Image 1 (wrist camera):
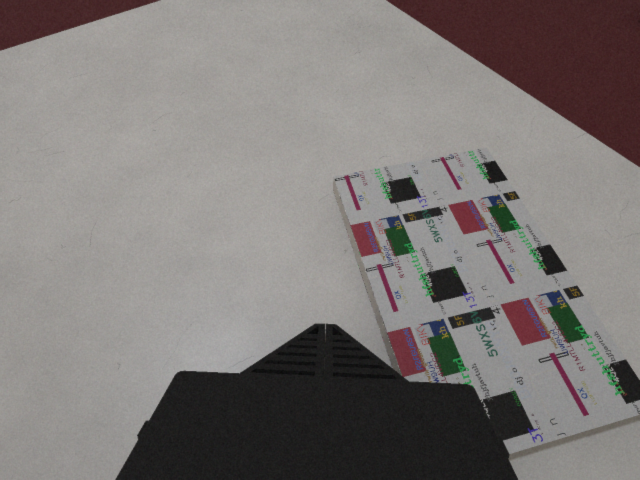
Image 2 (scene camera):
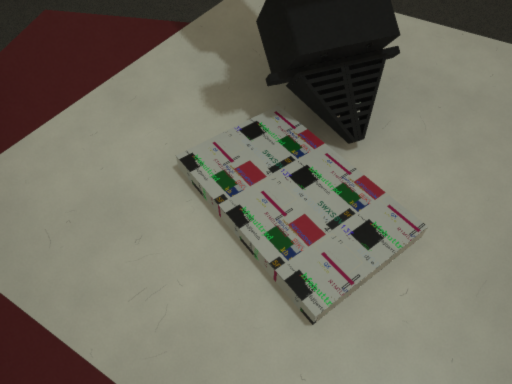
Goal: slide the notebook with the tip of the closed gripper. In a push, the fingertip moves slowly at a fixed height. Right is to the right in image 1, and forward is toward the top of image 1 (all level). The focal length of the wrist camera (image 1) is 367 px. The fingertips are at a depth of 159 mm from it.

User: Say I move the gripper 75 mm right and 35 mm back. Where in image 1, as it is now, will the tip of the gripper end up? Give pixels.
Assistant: (520, 420)

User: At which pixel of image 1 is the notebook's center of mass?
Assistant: (463, 277)

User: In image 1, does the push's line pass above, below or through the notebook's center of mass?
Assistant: Below it

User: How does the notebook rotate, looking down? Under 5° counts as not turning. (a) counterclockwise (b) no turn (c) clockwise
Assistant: a
